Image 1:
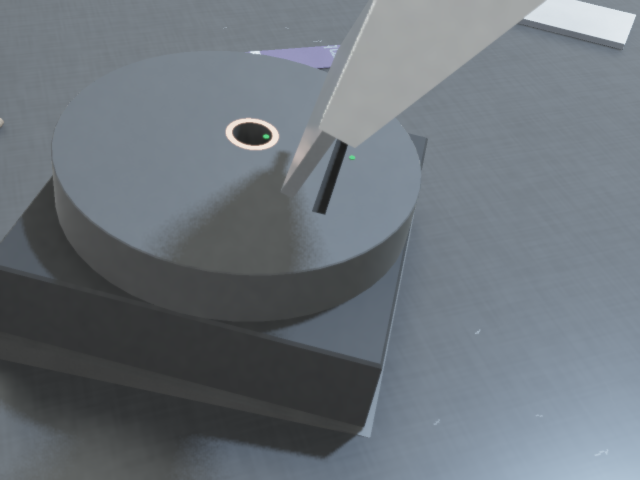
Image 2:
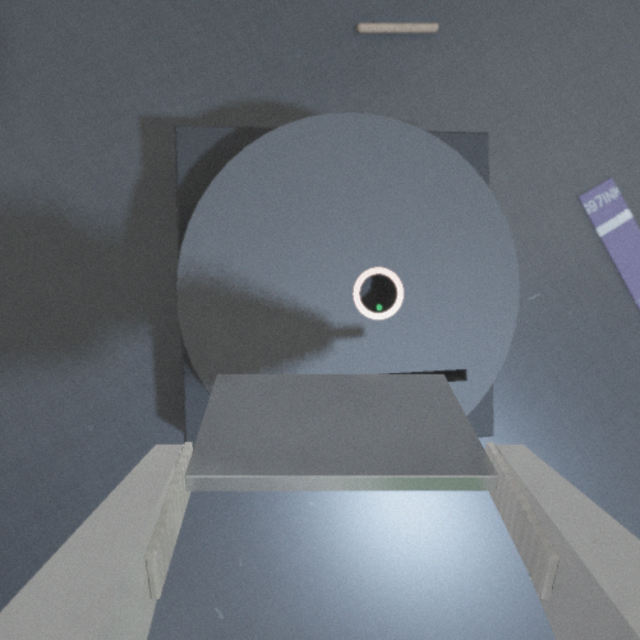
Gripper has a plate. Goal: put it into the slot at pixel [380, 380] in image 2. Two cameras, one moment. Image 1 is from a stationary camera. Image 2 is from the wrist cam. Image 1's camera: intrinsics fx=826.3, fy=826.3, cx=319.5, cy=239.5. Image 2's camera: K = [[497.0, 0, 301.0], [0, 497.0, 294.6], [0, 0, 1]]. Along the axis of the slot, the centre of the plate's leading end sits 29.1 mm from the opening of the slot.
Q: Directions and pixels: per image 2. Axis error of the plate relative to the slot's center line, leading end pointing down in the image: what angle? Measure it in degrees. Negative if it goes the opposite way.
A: -19
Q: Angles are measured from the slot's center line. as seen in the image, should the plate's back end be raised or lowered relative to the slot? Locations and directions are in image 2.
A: it should be raised.
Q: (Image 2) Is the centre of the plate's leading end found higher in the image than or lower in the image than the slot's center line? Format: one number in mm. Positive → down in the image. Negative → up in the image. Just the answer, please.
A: -6
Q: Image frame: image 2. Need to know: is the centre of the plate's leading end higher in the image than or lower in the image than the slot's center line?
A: higher
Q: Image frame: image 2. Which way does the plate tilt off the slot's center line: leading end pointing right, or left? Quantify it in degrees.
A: right, 9°
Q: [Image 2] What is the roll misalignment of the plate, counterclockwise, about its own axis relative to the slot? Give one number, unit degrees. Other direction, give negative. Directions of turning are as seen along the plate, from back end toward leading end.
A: 0
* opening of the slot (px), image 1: x=338, y=154
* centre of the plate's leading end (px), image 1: x=316, y=119
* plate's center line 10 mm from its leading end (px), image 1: x=330, y=98
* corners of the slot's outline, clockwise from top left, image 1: x=349, y=104, x=360, y=107, x=325, y=214, x=311, y=211
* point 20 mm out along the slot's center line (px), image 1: x=347, y=107
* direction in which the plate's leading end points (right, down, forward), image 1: [-0.41, 0.50, 0.76]
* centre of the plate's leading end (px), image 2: x=330, y=380
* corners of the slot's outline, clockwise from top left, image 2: x=288, y=379, x=467, y=368, x=467, y=380, x=288, y=391
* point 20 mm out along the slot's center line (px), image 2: x=400, y=391
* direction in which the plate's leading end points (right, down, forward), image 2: [0.00, -0.34, 0.94]
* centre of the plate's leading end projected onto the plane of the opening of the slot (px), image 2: x=312, y=365
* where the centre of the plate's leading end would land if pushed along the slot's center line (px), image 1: x=304, y=192
